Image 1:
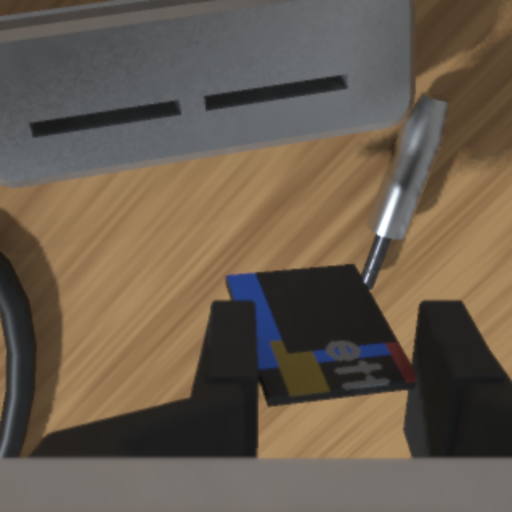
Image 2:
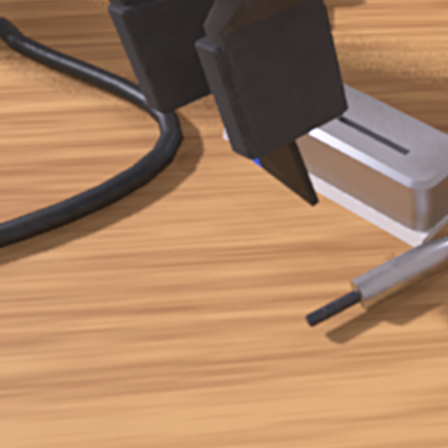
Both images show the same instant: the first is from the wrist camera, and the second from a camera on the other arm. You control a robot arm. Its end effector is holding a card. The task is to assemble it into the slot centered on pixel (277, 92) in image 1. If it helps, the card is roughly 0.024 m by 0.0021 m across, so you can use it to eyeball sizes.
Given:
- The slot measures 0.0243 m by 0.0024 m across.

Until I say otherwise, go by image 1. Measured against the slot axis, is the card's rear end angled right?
yes
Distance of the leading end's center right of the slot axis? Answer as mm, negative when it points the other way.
2.5
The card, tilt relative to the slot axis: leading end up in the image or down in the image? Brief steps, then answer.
Leading end at (290, 273)
30 mm back along its center line: (341, 384)
If it were straight, that would be at (339, 350)
The difference has a component of 37.9 px down in the image
At about 5.76 px/mm, that's 37.9 / 5.76 = 6.6 mm
Its rear end leans asin(6.6 / 30) = 13° that way, so its leading end points up in the image
Answer: up
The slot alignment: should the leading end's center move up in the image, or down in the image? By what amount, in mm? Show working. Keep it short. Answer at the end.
Leading end at (290, 273), slot at (277, 92)
Gap along the axis ≈ 3.4 mm
Pushed straight in, it lands at (285, 266)
Its miss has a component of 174.3 px down in the image
Scale that way ≈ 5.6 px/mm
Offset = 174.3 / 5.6 = 31.1 mm
Answer: up, 31.1 mm
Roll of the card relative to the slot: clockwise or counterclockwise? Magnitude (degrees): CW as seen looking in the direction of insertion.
clockwise, 6 degrees
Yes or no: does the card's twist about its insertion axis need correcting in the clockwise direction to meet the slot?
No
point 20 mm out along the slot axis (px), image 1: (308, 117)
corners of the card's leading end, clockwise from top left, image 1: (225, 274), (354, 262), (352, 272), (225, 284)
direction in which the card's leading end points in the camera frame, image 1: [-0.21, -0.65, 0.73]
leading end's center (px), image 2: (283, 180)
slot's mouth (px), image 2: (372, 135)
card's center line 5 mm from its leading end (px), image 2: (277, 166)
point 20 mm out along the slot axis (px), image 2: (370, 70)
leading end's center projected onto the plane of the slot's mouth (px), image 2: (285, 190)
